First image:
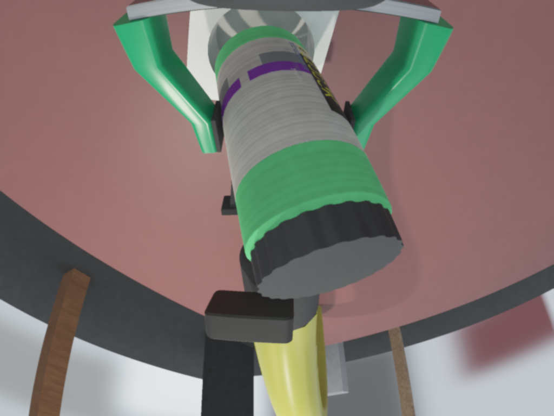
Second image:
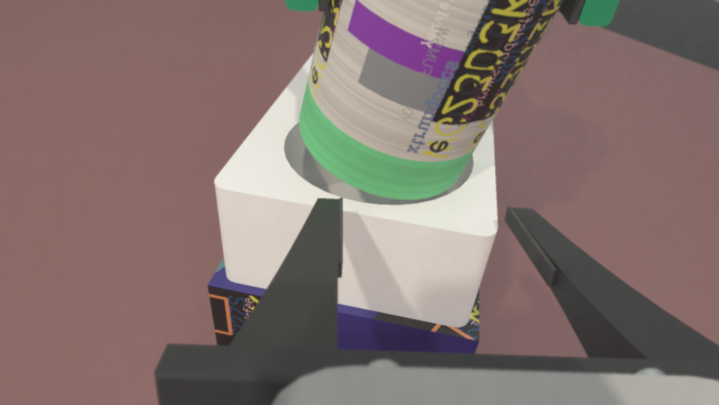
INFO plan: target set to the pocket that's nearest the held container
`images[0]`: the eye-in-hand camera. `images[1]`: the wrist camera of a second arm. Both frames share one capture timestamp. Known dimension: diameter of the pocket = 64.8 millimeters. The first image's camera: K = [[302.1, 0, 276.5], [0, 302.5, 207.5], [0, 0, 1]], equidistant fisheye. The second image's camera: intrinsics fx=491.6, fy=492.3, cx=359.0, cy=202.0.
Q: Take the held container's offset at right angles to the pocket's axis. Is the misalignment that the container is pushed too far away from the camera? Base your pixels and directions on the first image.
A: Yes

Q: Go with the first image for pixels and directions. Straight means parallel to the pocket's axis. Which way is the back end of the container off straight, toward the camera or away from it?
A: Away from the camera, by 9.0°.

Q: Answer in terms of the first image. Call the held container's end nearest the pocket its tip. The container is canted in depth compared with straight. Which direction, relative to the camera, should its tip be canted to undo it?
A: Away from the camera

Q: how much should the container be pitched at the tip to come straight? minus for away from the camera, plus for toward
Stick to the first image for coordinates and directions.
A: -9.0°

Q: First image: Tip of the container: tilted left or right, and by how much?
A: Left by 12.0°

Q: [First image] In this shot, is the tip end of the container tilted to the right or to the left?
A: It's tilted to the left.

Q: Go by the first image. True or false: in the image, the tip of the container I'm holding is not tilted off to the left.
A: False
